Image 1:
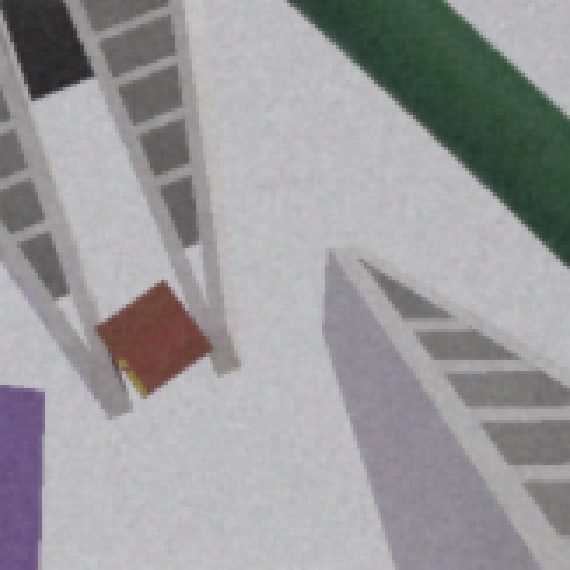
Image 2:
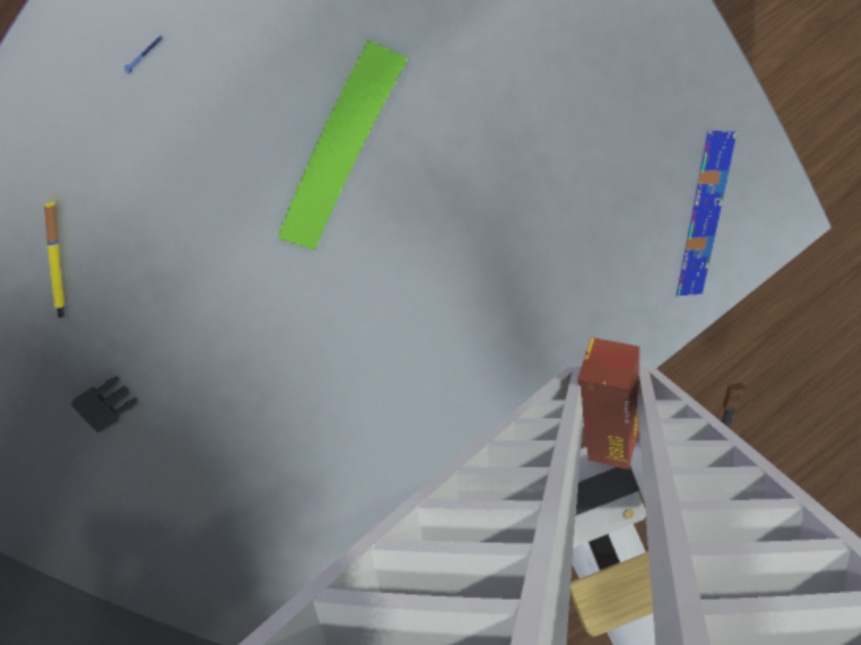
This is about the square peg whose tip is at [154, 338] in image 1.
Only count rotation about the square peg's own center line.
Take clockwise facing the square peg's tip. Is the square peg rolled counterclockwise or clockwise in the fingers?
Counterclockwise
